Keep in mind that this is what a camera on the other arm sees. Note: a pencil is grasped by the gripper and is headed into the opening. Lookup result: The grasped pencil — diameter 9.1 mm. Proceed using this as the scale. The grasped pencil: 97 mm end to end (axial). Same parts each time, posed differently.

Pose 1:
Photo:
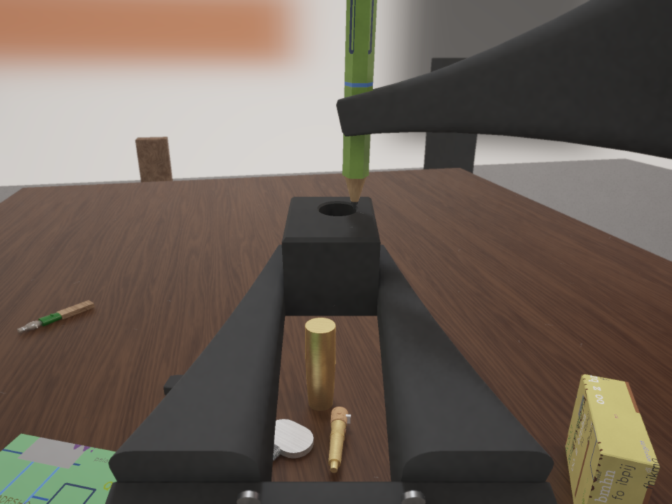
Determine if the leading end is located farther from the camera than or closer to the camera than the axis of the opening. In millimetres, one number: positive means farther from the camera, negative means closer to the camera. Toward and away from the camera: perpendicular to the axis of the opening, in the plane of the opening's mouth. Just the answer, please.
-2
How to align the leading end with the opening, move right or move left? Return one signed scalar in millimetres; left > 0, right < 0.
6
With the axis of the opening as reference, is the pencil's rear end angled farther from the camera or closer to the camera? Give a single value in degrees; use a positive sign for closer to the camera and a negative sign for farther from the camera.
0
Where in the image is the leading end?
[354, 208]
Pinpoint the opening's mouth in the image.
[337, 208]
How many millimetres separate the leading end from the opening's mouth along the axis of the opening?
1 mm

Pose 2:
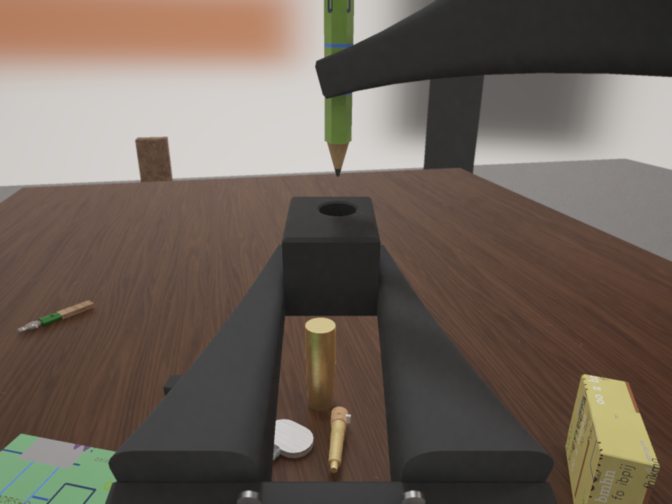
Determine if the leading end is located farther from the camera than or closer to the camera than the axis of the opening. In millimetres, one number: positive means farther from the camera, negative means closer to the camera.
0
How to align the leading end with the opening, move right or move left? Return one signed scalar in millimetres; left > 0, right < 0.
0
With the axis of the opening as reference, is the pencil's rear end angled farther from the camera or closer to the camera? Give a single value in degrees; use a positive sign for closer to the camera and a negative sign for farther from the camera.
0
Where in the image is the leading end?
[337, 176]
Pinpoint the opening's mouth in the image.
[337, 208]
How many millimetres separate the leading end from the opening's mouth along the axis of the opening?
12 mm

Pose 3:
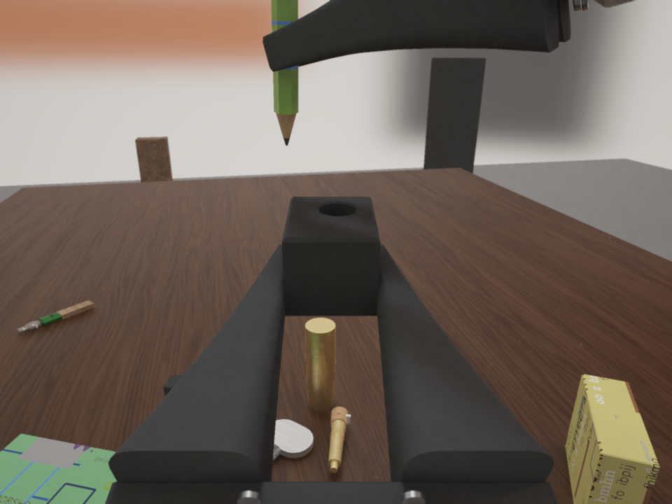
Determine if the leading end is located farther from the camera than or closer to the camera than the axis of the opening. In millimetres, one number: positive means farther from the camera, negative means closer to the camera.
21
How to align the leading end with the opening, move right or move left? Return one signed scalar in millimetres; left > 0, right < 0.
-18
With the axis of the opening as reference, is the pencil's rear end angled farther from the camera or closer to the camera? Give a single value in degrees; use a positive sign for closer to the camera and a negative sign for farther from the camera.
0
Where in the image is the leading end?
[286, 145]
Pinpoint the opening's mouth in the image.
[337, 208]
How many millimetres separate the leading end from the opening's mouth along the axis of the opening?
18 mm

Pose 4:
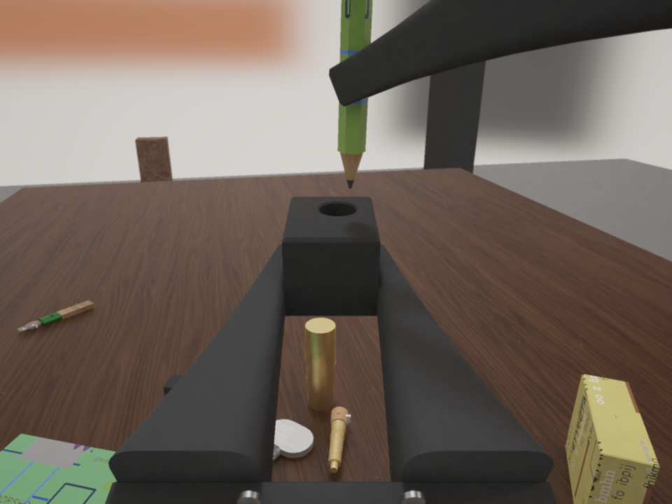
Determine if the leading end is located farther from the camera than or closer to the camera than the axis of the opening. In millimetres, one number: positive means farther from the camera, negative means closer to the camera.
-8
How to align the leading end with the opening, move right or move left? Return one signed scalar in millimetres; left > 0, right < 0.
4
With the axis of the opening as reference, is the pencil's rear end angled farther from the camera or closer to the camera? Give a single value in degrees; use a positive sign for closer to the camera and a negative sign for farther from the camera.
-2
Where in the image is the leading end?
[350, 188]
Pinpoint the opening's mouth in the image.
[337, 208]
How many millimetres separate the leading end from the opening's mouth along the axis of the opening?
10 mm

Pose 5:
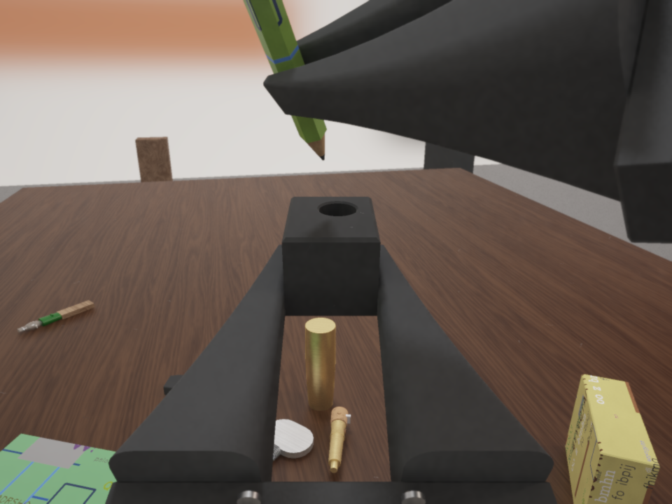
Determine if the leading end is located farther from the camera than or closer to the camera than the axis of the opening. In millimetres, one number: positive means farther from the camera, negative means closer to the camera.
-3
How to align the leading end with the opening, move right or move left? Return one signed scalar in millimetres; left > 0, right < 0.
-5
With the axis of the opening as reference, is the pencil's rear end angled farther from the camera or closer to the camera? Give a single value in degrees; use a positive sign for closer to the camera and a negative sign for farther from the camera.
30
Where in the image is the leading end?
[323, 159]
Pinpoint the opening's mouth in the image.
[337, 208]
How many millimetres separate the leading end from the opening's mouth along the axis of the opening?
19 mm
